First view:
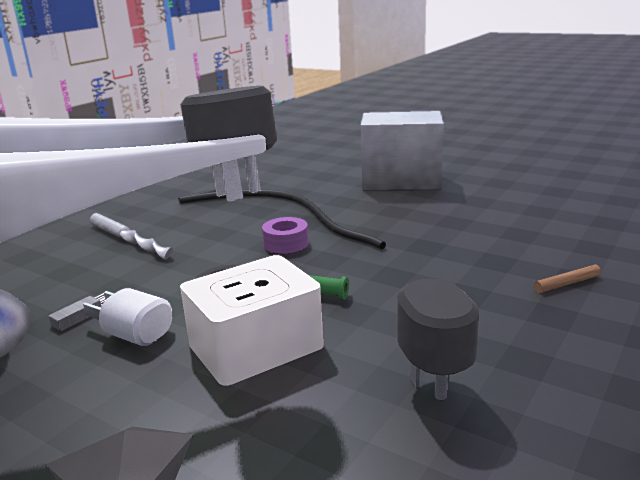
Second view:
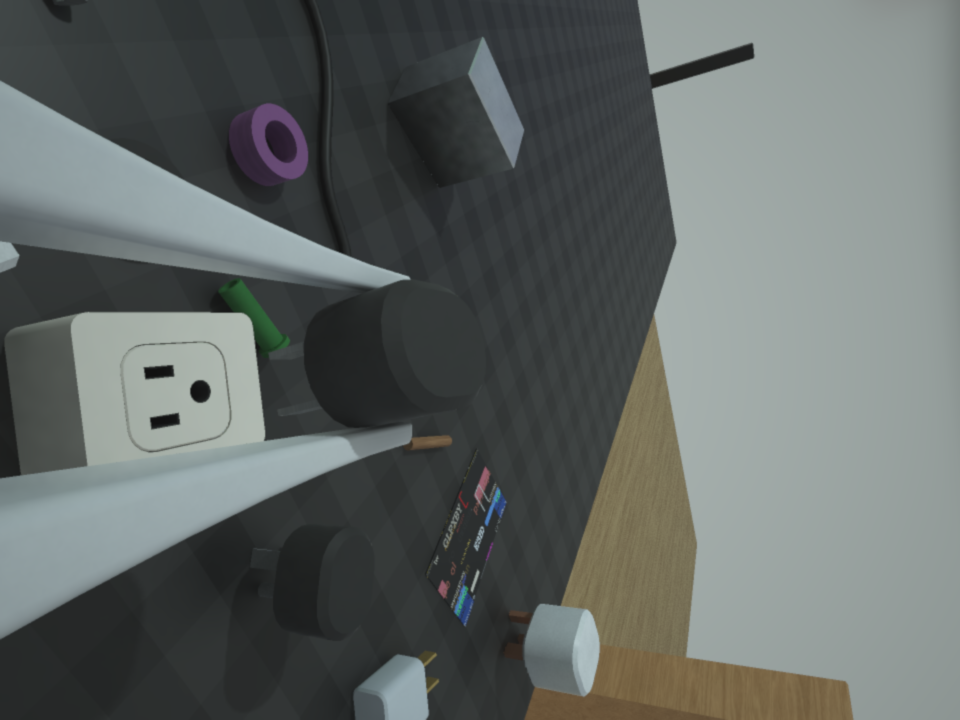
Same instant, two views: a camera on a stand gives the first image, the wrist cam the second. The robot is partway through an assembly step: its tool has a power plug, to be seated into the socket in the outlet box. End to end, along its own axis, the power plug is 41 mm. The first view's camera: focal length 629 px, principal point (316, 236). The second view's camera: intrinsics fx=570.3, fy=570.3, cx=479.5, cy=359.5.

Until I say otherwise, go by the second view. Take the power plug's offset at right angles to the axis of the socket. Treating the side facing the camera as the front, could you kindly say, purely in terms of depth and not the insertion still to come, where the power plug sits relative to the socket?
Behind it
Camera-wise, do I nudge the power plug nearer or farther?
nearer
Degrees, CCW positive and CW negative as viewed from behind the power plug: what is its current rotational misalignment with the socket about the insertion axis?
-4°
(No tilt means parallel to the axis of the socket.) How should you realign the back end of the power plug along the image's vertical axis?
Tilt it down
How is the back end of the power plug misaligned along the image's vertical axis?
Tilted up
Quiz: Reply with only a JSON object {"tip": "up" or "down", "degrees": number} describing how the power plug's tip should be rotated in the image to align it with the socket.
{"tip": "up", "degrees": 8}
